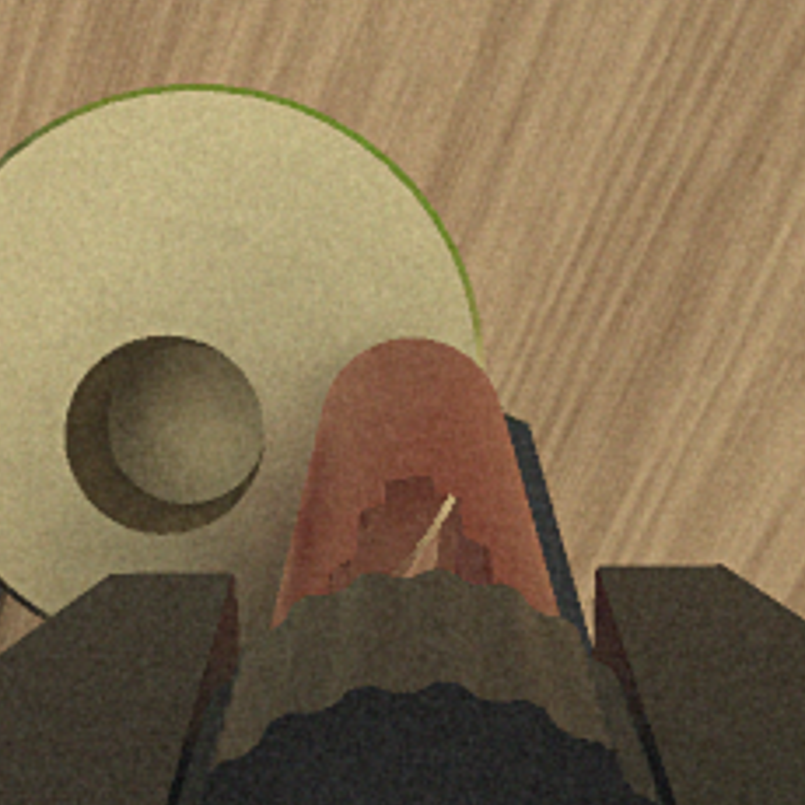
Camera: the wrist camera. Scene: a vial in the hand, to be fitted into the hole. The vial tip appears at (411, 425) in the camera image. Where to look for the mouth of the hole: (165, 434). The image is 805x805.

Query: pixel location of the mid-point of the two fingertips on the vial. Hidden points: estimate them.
(415, 626)
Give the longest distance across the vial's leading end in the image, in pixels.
164 px
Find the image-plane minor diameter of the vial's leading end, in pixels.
159 px
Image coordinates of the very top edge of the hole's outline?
(165, 335)
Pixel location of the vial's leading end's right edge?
(493, 426)
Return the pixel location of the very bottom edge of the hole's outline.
(164, 534)
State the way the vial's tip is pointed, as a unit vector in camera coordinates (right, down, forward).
[0.03, -0.18, 0.98]
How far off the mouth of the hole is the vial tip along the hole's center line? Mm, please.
Hard to tell from nearly end-on: probably 0 to 17 mm. A side view would help.
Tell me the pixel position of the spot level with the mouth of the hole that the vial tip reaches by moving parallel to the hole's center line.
(408, 424)
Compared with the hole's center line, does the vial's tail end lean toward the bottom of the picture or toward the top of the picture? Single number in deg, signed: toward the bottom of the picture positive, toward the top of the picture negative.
+11
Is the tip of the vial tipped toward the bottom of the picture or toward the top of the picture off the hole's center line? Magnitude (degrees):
up, 11 degrees
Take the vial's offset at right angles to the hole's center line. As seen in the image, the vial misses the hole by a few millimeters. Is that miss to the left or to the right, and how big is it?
To the right, 23 mm
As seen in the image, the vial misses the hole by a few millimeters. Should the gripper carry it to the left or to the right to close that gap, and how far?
To the left, 23 mm
